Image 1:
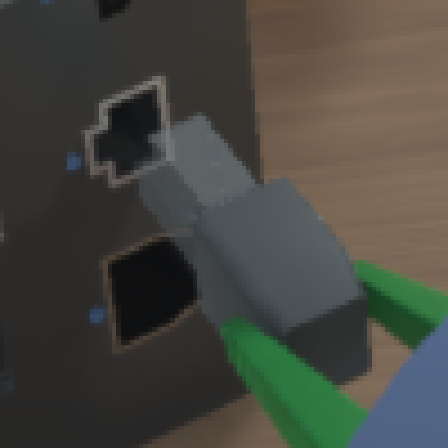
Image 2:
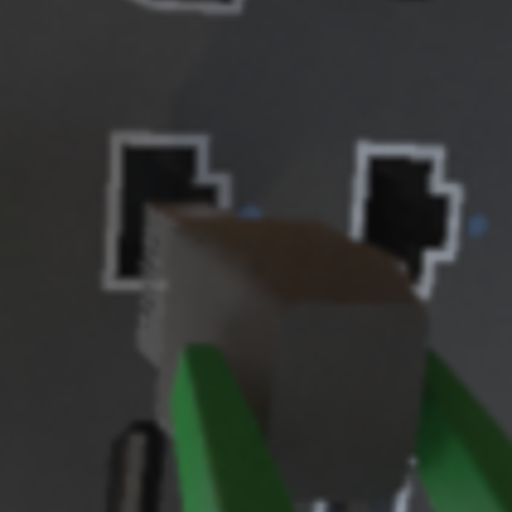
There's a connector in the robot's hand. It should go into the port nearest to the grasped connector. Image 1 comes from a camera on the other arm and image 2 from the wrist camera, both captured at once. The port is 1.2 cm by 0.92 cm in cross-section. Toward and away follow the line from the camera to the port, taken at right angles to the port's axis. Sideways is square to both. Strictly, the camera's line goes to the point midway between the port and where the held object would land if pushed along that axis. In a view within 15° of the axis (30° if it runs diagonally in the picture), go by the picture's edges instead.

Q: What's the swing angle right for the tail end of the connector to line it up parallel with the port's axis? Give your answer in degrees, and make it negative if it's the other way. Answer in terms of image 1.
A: 1
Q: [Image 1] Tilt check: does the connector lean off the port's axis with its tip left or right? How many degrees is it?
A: right, 1°
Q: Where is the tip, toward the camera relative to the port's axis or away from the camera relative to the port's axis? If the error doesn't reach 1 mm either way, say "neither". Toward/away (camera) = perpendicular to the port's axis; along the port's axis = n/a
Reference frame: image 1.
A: toward
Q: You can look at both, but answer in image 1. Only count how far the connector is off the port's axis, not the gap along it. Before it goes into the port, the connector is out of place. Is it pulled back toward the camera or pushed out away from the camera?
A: Pulled back
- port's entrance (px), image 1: (136, 132)
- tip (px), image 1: (179, 160)
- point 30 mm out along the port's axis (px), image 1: (265, 291)
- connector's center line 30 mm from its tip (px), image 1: (310, 328)
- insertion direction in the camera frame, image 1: [-0.47, -0.49, 0.73]
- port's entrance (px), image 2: (156, 213)
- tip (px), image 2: (180, 276)
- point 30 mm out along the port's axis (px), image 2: (272, 292)
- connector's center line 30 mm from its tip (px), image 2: (322, 385)
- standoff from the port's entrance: 10.2 mm
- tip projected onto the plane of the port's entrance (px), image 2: (148, 251)
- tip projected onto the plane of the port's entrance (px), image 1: (137, 109)
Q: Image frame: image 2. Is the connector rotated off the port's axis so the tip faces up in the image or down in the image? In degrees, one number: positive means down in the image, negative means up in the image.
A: 0
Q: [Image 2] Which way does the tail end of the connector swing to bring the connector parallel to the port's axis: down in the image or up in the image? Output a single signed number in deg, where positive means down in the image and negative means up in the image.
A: 0
